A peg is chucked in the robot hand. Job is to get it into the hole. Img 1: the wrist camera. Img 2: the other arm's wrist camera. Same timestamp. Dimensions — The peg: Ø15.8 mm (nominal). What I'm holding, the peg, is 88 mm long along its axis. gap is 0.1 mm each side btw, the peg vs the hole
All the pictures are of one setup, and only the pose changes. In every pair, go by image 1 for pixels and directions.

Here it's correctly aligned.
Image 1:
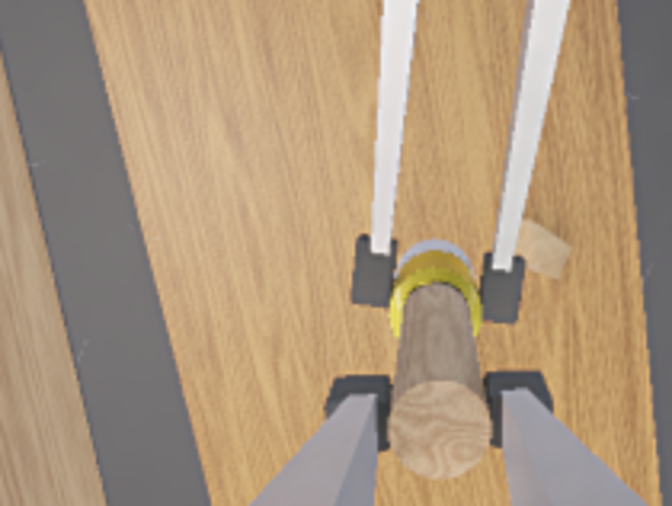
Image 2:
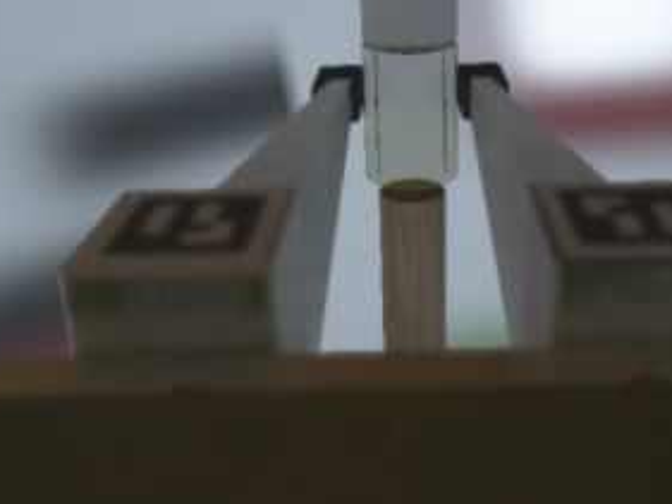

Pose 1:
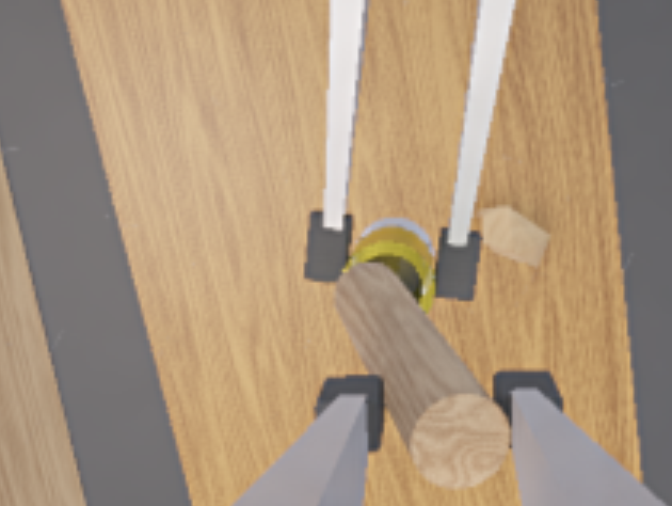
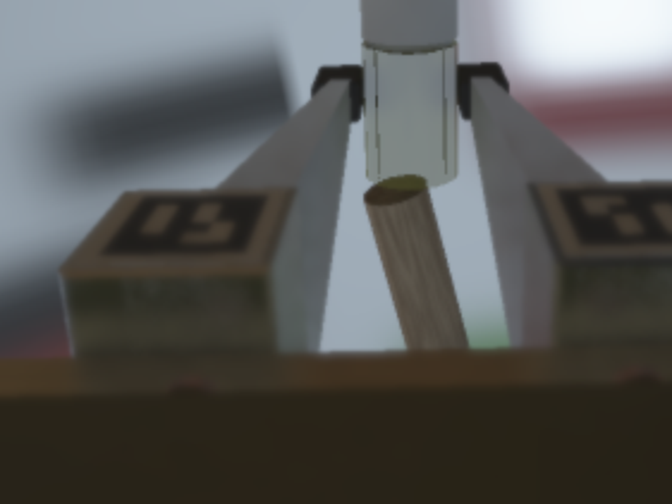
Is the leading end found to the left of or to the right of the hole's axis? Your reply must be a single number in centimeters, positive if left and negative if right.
0.43
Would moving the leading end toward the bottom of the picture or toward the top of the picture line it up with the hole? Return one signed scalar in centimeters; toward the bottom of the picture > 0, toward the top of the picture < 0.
-0.08
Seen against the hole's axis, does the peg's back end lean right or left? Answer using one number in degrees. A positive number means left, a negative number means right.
-12
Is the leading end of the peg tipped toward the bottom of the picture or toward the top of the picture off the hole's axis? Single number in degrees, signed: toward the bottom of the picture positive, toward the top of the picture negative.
-5
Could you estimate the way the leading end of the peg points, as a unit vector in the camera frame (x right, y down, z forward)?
[-0.25, -0.36, 0.90]
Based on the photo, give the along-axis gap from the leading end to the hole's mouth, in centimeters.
0.47 cm

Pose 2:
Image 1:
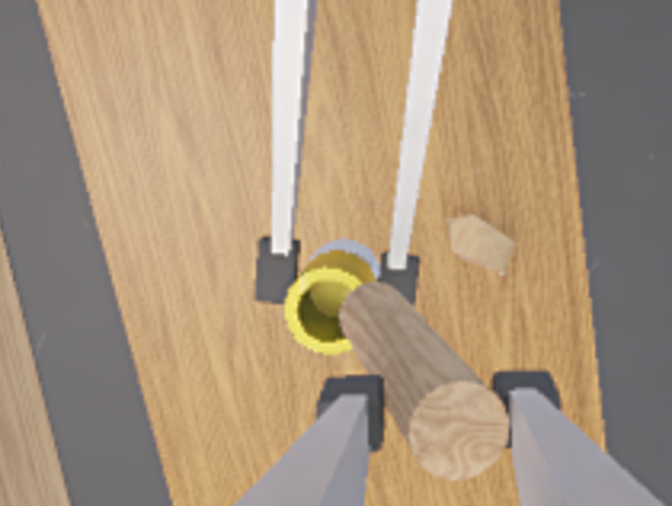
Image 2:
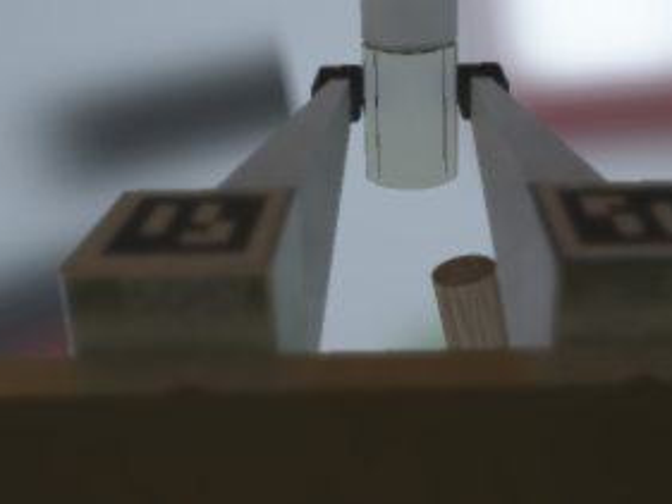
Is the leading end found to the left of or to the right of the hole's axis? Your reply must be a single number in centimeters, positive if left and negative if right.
-1.25
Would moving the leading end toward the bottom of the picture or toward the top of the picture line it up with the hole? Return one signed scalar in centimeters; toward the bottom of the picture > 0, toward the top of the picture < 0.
0.34
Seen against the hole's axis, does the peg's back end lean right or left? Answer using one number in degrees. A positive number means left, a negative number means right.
-11
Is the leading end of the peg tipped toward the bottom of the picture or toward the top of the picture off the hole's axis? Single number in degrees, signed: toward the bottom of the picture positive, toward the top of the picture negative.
0
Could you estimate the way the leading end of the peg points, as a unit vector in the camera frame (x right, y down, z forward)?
[-0.23, -0.29, 0.93]
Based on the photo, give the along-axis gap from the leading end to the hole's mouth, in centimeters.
2.30 cm
